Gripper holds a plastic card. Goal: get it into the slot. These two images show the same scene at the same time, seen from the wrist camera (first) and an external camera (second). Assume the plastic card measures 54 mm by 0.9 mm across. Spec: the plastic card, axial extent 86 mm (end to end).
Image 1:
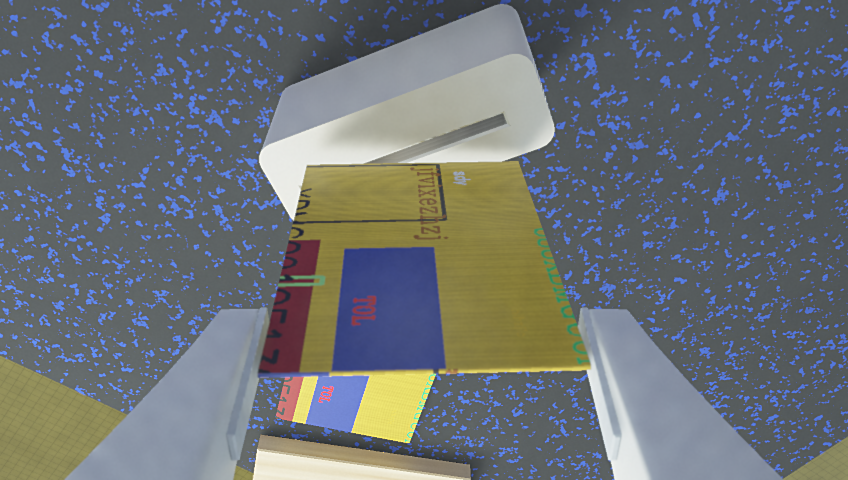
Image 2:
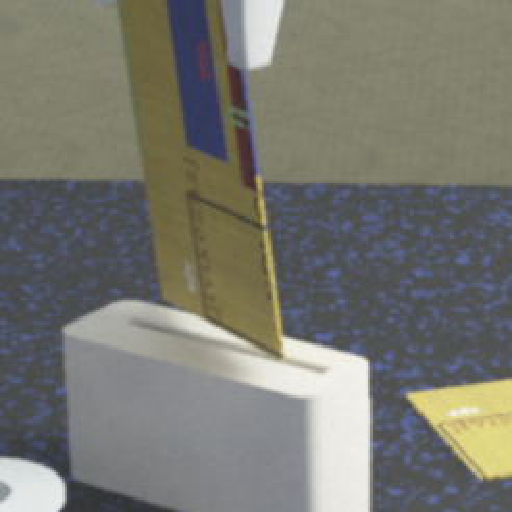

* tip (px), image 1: (412, 164)
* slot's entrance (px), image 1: (401, 156)
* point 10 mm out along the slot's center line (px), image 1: (400, 175)
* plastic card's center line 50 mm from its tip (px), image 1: (418, 261)
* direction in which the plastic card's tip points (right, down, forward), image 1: [-0.04, -0.47, 0.88]
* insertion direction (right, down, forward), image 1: [0.00, -0.56, 0.83]
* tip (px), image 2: (222, 329)
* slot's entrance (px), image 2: (226, 344)
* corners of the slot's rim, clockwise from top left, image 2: (127, 322), (135, 318), (329, 368), (321, 372)
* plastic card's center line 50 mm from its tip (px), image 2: (192, 126)
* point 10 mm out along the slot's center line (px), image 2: (225, 304)
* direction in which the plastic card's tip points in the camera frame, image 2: [0.10, 0.89, 0.45]
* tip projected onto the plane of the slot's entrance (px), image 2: (222, 340)
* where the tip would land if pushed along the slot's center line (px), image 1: (412, 159)

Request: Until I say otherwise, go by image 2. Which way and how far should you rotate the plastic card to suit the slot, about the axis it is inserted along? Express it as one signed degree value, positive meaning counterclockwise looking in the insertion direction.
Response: +21.9°

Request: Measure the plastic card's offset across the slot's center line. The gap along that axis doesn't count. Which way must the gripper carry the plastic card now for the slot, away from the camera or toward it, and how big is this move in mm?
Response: Toward the camera, 3 mm.

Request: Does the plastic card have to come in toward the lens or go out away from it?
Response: in

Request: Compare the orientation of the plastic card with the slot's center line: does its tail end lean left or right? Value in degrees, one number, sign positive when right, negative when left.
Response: -6.0

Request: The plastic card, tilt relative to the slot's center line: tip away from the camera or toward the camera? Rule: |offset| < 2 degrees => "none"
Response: none

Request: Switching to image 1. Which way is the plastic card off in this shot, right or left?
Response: It's off to the right.
